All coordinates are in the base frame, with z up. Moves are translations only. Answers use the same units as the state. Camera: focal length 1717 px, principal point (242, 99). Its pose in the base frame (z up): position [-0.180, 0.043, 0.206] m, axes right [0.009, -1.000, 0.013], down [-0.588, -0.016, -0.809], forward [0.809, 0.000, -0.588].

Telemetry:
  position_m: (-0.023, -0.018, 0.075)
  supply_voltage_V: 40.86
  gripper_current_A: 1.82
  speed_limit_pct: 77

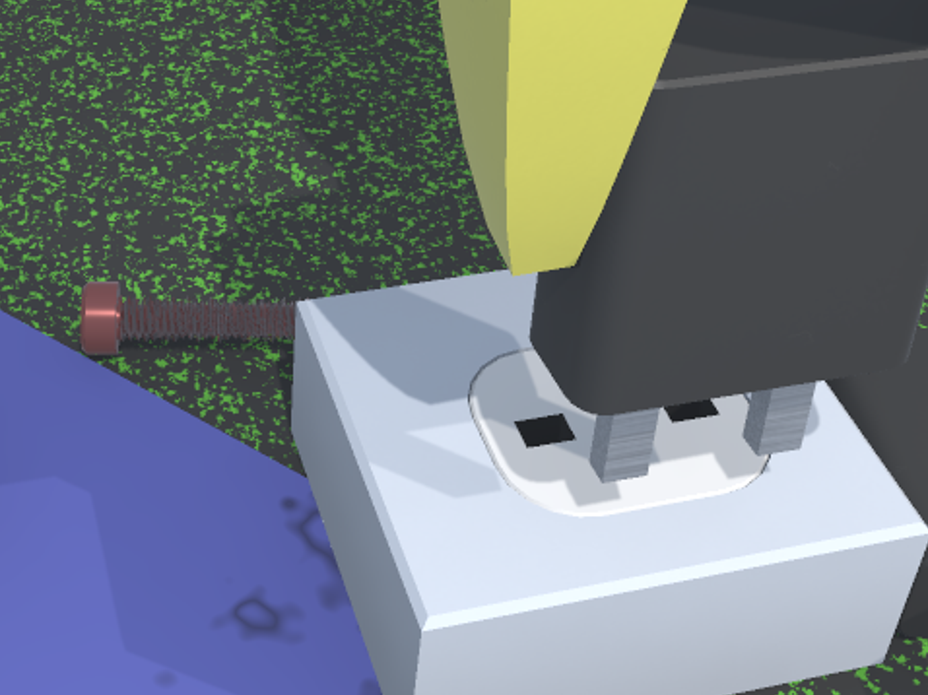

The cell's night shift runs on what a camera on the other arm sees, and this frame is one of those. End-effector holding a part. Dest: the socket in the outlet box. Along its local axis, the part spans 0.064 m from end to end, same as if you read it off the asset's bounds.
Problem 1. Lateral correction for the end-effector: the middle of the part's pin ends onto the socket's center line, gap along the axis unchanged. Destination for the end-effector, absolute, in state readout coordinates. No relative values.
(-0.005, -0.012, 0.075)
